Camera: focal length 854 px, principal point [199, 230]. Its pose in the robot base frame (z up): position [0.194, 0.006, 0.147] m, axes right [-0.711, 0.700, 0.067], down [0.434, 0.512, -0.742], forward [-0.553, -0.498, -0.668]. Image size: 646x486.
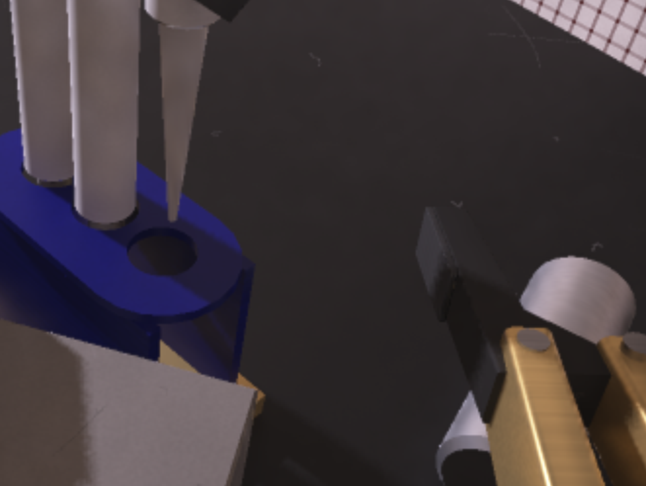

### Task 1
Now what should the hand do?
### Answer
It's lined up and straight, so slide it straight in.

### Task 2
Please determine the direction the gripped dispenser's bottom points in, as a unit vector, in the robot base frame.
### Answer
[0.00, 0.00, -1.00]

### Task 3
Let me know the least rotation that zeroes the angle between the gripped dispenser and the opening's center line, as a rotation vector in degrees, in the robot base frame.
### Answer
[0, 0, 0]

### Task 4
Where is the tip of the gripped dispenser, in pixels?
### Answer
[172, 218]

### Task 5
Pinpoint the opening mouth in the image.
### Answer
[162, 251]

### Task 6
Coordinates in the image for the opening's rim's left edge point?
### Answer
[126, 249]

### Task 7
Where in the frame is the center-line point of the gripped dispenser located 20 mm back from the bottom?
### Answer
[177, 136]

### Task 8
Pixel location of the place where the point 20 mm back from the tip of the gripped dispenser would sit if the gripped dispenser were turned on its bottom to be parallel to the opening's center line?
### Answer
[177, 136]

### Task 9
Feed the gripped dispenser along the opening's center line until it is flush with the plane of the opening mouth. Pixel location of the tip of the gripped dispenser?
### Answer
[170, 249]
